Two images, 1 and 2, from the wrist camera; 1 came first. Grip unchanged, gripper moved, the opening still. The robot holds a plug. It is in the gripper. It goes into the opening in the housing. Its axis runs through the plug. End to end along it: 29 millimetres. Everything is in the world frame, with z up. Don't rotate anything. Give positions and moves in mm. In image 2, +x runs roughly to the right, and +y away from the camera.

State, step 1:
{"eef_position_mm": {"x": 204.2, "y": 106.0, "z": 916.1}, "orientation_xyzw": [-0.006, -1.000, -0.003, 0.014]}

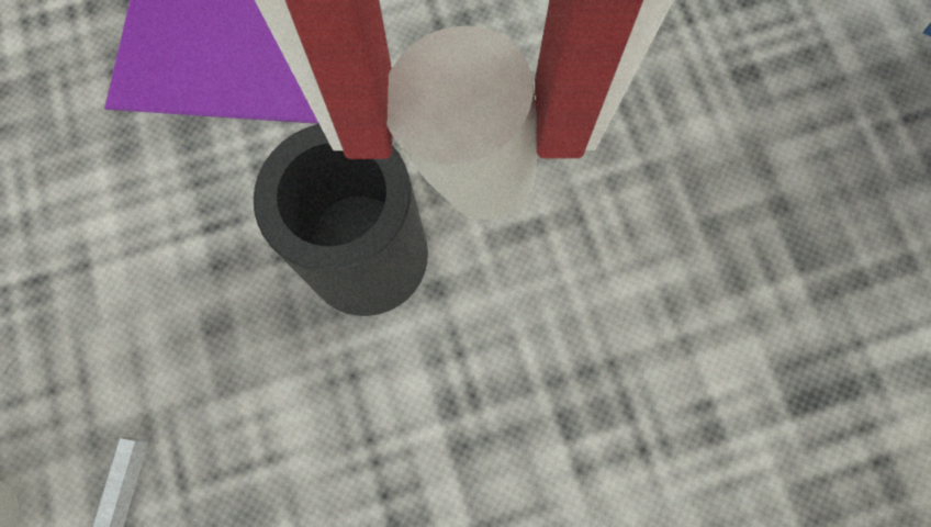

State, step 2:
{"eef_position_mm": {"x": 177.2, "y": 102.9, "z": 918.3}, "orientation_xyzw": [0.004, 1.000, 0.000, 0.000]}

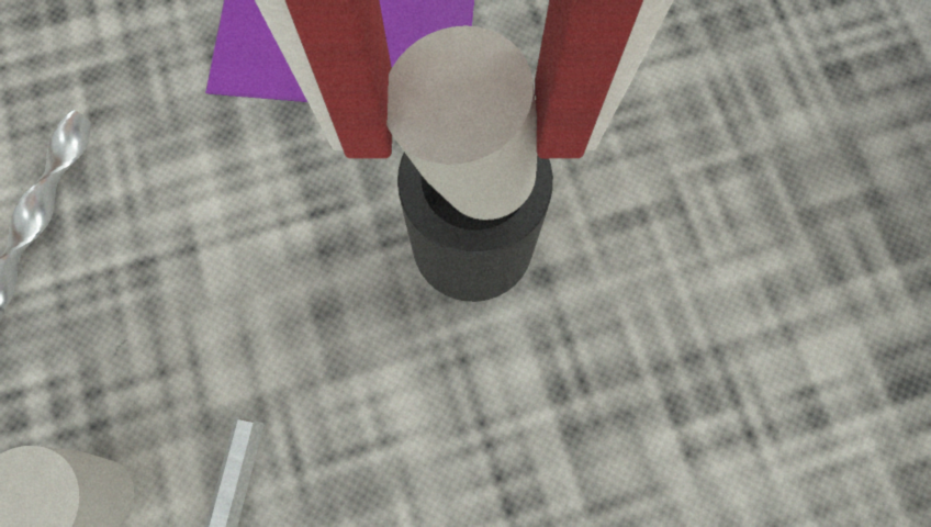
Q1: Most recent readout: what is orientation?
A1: [0.004, 1.000, 0.000, 0.000]
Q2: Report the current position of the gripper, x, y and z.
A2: {"x": 177.2, "y": 102.9, "z": 918.3}
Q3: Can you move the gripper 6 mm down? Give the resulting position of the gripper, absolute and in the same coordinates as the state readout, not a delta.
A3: {"x": 177.2, "y": 102.9, "z": 912.3}
